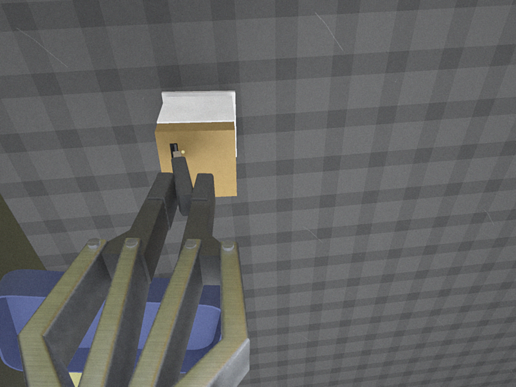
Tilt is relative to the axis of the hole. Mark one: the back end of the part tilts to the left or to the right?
right

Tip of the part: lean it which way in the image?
Right

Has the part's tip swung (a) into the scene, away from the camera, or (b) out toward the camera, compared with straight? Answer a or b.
a

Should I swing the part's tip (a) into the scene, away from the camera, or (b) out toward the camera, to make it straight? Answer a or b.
b

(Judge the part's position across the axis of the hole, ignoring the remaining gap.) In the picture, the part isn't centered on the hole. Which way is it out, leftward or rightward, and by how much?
Rightward, 2.8 mm

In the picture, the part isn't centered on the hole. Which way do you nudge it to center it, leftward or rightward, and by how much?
Leftward, 2.8 mm

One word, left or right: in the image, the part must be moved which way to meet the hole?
left

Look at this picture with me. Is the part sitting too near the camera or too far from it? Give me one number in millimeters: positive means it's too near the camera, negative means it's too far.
-1.8 mm
